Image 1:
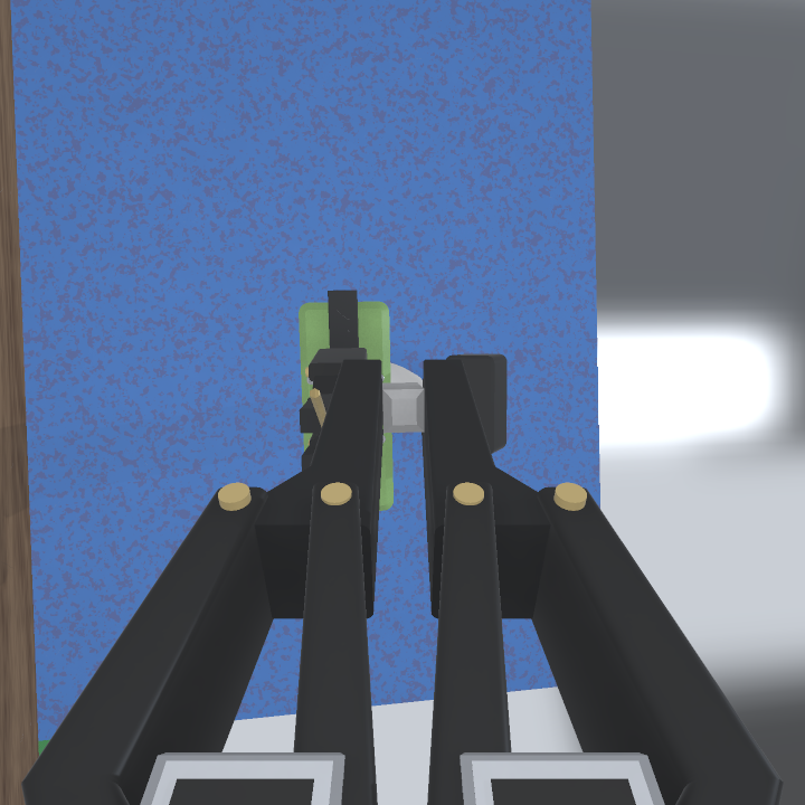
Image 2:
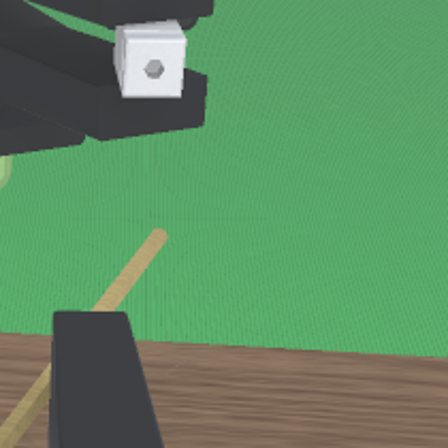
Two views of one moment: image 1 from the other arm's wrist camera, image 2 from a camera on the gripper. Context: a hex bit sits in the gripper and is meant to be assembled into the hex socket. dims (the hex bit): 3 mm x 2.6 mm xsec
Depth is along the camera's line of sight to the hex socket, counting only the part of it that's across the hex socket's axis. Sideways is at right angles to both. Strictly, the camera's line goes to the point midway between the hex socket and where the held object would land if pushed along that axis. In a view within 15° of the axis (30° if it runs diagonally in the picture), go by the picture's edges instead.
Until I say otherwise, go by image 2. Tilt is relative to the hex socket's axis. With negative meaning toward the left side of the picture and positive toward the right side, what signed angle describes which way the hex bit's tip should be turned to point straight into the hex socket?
-21.1°
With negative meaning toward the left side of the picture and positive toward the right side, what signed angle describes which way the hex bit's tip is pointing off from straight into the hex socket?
+21.1°
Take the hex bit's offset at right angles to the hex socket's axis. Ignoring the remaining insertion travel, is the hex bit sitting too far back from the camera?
Yes.
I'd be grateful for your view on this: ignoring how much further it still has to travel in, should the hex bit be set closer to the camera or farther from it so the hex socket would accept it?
closer
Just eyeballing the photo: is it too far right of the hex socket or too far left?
It's too far left.
